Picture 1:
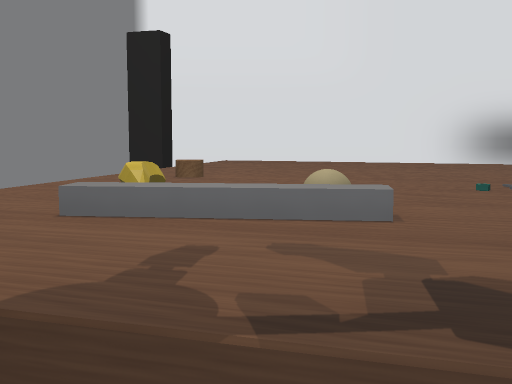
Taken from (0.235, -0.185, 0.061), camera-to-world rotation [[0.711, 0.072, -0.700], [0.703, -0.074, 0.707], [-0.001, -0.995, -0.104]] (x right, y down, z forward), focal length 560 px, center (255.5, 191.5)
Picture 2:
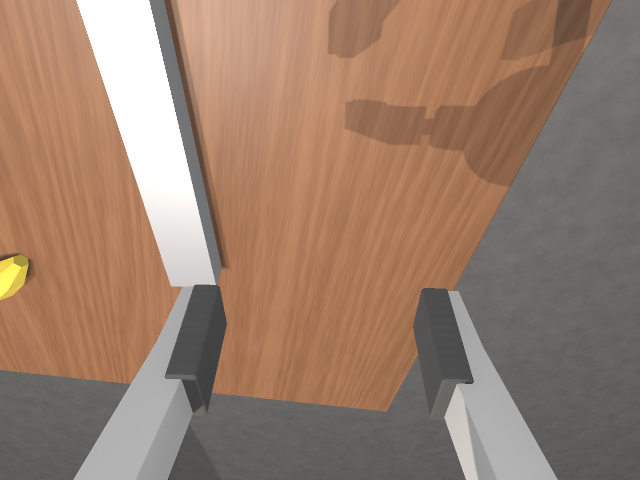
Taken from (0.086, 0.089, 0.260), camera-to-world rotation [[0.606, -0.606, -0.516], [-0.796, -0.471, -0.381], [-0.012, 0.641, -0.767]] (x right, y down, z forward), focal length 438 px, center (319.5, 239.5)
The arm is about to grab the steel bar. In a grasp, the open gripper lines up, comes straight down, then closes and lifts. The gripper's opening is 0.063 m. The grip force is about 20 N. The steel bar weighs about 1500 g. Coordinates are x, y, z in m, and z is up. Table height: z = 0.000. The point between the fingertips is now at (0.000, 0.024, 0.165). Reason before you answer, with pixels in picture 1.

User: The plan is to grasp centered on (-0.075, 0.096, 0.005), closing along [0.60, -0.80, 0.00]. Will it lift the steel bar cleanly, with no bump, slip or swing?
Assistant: Open fingertips: (217, 214) and (233, 203)
Their height above the table: 0.005 m
Way in: clear.
The fingers overlap it by 0.018 m from their tips.
Width at the pads: 0.035 m
Once gripped, the pads press on it head-on.
Weight: about 1500 g
Center of mass: (224, 200), 0.001 m horizontally from the middle of where it's gripped
The pads can hold that.
Answer: Yes.
